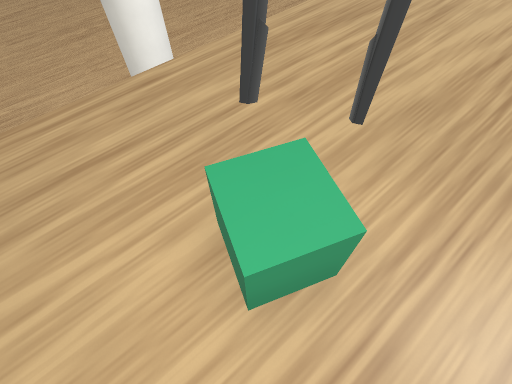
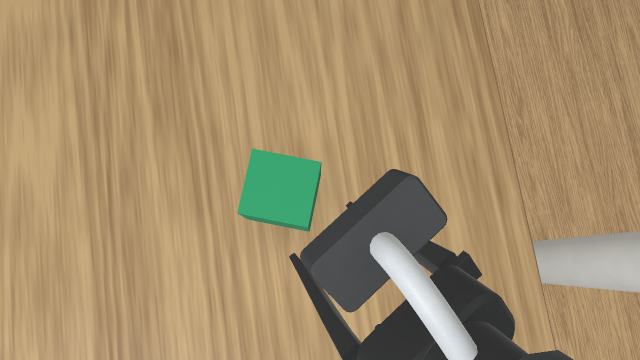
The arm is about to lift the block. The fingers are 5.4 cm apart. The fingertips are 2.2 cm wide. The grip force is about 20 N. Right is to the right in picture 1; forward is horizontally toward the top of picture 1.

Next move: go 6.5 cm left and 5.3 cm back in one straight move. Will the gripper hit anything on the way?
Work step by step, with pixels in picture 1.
Path of the gripper's tip: [300, 111] to [165, 191]
Height above the table: 5.9 cm to 5.9 cm
After 3.1 cm, a finger hits the block at [309, 146].
Answer: Yes.
